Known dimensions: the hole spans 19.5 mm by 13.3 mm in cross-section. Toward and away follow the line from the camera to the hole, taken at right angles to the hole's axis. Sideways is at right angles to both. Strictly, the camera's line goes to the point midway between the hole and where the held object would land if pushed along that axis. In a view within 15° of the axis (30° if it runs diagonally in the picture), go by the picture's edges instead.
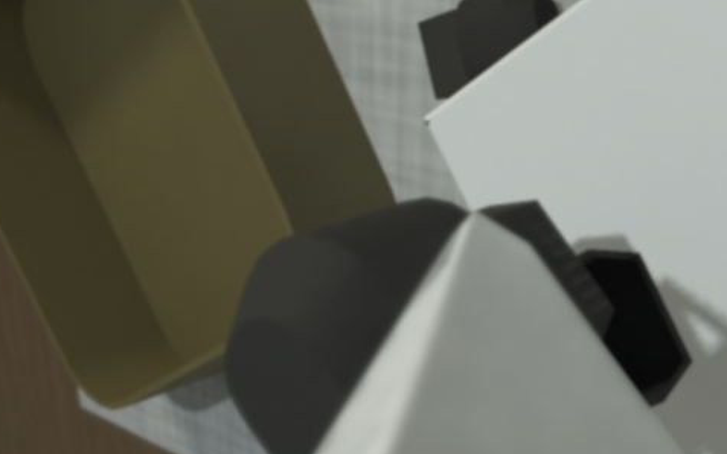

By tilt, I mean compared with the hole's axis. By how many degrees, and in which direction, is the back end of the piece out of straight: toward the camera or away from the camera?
3.5°, away from the camera
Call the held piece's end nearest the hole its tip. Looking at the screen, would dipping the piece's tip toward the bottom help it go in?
Yes
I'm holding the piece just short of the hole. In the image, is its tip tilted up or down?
Up
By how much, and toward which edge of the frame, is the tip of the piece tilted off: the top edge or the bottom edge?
3.5° toward the top edge
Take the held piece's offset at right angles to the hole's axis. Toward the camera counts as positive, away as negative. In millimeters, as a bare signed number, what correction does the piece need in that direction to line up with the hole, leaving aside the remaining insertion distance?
-4
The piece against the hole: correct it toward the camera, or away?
away
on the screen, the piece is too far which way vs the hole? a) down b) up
b
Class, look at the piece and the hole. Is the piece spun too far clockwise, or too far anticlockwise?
anticlockwise
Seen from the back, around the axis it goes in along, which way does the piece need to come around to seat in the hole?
Clockwise
